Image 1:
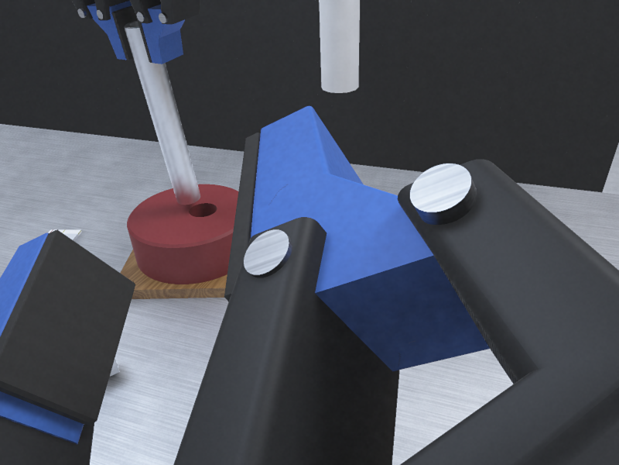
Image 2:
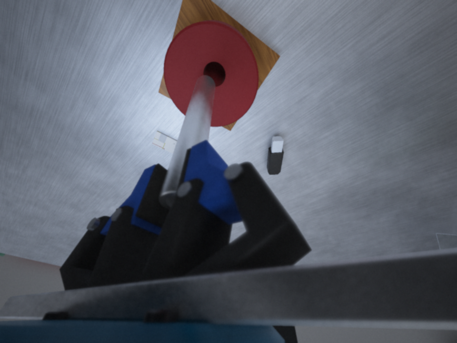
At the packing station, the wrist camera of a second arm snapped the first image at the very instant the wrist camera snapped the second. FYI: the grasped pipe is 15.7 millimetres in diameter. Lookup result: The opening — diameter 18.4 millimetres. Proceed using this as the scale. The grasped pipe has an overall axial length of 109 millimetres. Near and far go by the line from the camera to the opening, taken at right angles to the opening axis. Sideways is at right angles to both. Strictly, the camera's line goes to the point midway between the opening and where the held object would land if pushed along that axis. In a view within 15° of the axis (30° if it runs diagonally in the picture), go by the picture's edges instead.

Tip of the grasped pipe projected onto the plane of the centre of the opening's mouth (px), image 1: x=190, y=208
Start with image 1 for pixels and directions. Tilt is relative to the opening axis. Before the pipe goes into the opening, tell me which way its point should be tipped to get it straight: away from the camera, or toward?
Toward
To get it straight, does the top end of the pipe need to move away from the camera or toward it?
Away
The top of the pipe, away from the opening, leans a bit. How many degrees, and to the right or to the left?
4° to the left
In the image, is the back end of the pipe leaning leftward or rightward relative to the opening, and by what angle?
Leftward, 4°
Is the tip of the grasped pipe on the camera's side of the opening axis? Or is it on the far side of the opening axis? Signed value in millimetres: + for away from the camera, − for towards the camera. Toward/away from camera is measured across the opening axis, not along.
+5.1
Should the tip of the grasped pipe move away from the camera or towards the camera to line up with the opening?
Towards
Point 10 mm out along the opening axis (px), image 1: x=200, y=196
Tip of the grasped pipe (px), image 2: x=205, y=85
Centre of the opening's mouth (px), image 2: x=214, y=74
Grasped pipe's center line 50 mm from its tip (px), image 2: x=198, y=118
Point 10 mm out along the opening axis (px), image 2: x=213, y=78
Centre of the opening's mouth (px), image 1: x=203, y=210
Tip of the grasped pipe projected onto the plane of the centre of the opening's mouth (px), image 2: x=206, y=82
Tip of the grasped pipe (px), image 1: x=188, y=198
